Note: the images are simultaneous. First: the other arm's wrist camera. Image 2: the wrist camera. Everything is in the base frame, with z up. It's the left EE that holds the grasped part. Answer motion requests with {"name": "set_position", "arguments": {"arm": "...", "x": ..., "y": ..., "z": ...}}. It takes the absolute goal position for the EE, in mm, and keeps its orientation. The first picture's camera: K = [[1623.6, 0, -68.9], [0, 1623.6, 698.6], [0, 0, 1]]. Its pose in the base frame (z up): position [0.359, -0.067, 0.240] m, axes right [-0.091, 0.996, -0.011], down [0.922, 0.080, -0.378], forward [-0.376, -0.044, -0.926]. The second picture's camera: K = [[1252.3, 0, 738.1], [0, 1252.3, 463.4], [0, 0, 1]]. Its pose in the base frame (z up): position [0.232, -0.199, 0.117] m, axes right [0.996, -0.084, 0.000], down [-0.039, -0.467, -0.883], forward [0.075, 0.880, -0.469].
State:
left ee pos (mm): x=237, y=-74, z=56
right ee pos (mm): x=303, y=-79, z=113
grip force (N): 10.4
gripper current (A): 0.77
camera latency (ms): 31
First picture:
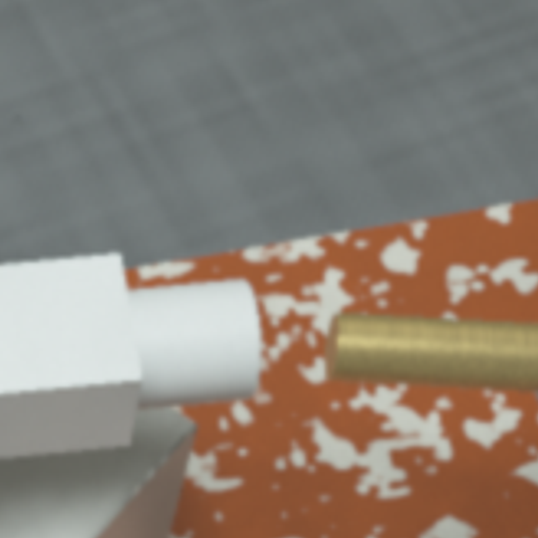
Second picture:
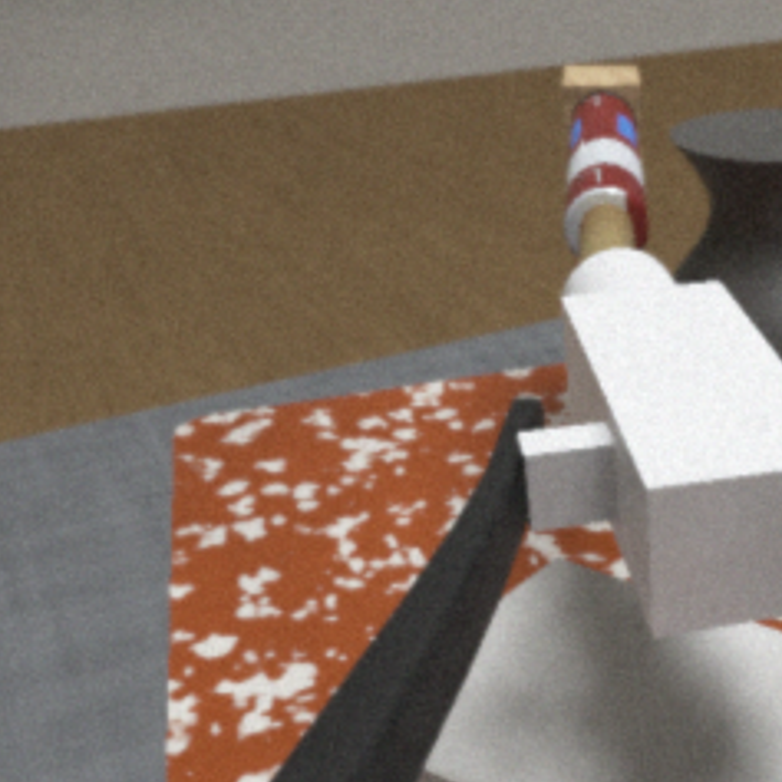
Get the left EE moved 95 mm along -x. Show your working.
Now at x=237, y=-74, z=56
Move by x=-95, y=0, z=0
x: 237 - 95 = 142
y: -74 + 0 = -74
z: 56 + 0 = 56
Answer: {"name": "set_position", "arguments": {"arm": "left", "x": 142, "y": -74, "z": 56}}
